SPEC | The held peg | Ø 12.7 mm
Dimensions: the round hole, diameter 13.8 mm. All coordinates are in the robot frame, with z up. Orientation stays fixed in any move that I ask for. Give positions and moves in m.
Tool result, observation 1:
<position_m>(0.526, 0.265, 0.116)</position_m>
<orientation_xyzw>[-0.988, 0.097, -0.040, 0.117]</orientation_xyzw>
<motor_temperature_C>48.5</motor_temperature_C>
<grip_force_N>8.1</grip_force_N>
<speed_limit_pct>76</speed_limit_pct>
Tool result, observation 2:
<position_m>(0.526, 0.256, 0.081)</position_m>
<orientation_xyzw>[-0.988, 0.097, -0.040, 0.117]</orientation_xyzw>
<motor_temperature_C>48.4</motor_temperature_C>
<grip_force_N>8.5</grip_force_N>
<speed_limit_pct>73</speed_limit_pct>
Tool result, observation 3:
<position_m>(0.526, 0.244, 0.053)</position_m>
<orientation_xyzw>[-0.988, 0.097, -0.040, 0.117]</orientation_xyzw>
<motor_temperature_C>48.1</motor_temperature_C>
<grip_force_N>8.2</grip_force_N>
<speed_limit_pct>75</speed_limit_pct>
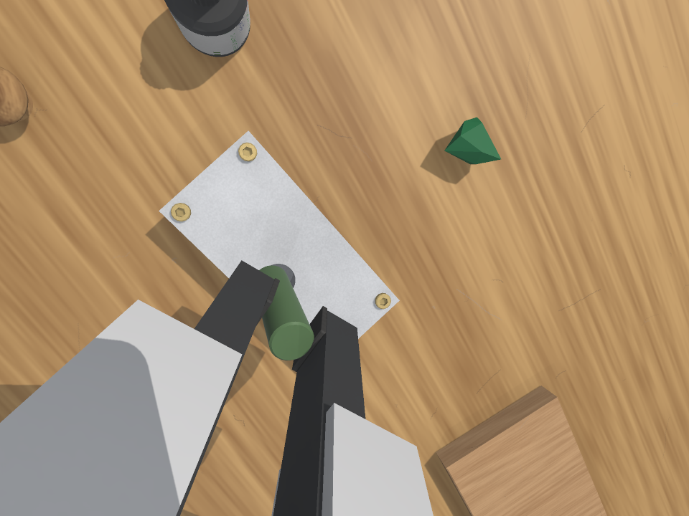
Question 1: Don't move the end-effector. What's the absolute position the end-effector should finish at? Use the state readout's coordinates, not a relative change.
(0.526, 0.244, 0.053)
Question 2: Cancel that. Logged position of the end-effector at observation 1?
(0.526, 0.265, 0.116)
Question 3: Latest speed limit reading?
75%
